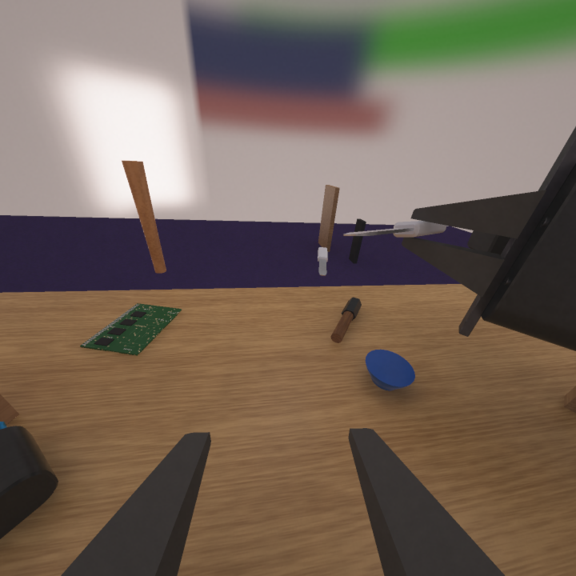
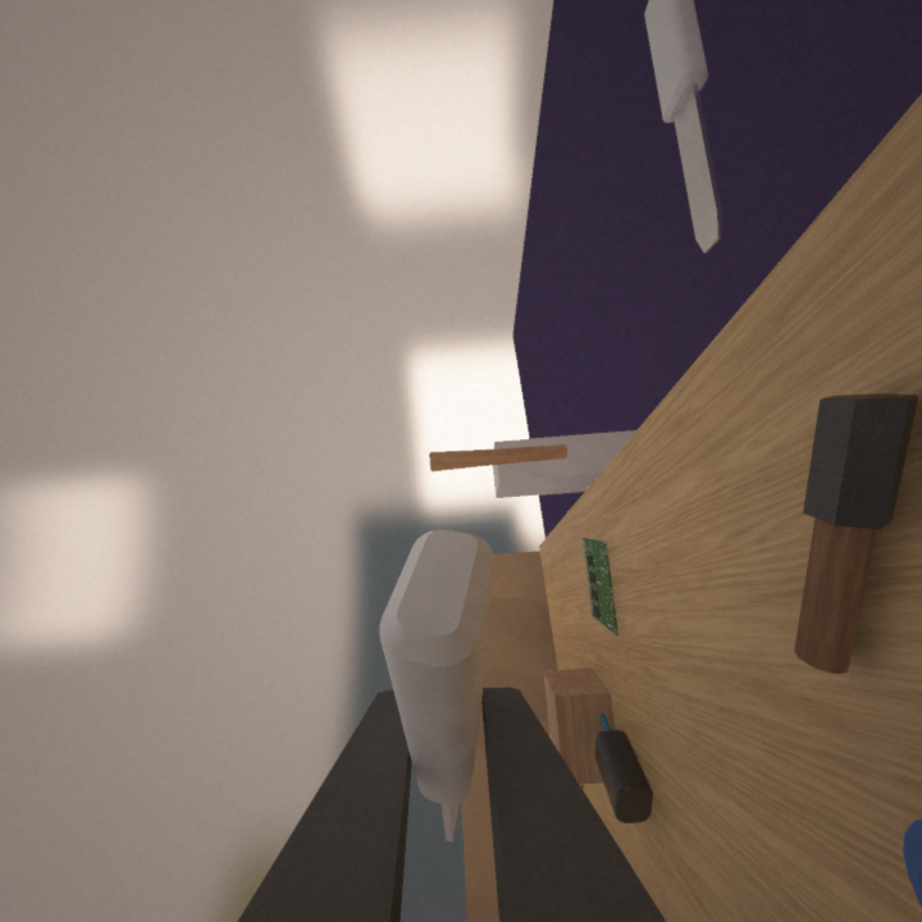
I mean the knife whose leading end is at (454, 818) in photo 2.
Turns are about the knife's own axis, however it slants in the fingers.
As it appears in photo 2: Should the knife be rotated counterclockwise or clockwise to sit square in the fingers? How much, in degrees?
counterclockwise, 14°
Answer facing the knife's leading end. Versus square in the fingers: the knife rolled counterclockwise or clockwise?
counterclockwise
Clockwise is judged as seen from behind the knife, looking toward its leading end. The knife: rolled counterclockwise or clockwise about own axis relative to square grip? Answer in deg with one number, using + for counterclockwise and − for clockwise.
-14
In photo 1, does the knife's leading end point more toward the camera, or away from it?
toward
